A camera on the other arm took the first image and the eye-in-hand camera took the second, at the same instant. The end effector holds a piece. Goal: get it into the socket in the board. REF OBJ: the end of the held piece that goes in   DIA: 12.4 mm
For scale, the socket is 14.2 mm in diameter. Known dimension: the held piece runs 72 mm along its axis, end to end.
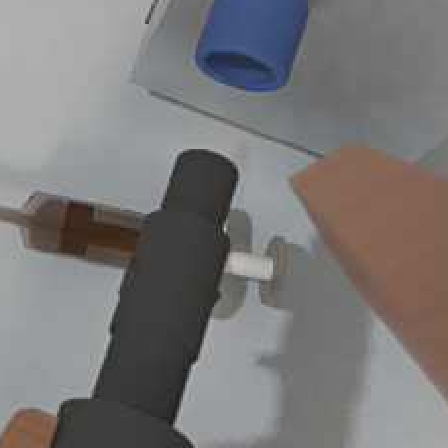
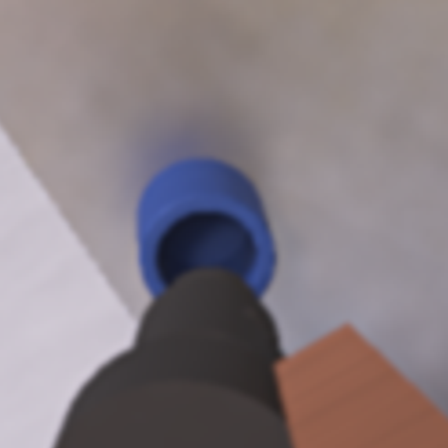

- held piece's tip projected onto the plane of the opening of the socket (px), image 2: [201, 249]
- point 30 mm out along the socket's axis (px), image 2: [223, 350]
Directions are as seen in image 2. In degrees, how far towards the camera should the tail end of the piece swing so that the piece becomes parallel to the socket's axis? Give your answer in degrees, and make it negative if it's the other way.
-10
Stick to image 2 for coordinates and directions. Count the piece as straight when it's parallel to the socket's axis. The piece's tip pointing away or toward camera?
away
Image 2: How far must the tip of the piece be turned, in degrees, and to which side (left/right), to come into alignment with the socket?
4 degrees, left
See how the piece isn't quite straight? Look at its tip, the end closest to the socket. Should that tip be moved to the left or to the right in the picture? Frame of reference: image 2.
Left
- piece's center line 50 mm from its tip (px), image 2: [195, 443]
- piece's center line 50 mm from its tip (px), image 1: [138, 393]
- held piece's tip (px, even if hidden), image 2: [212, 315]
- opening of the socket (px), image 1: [239, 70]
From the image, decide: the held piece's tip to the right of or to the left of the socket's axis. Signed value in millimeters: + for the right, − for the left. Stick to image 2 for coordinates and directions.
-0.7
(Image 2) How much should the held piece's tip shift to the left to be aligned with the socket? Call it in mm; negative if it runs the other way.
-0.7
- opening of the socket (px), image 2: [207, 260]
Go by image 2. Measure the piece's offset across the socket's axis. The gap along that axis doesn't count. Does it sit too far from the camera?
No.
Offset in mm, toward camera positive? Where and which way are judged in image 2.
1.6 mm
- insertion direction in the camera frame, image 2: [0.06, -0.24, 0.97]
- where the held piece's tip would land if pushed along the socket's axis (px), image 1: [241, 67]
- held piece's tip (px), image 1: [207, 166]
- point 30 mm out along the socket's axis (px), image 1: [194, 201]
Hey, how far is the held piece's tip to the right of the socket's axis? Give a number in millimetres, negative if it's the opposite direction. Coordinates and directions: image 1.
+0.3
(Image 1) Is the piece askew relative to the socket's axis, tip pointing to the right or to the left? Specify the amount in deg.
left, 2 deg
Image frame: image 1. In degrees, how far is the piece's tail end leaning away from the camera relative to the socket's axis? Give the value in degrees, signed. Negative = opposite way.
-11
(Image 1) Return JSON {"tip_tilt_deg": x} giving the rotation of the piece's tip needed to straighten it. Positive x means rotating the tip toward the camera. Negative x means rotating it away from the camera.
{"tip_tilt_deg": 11}
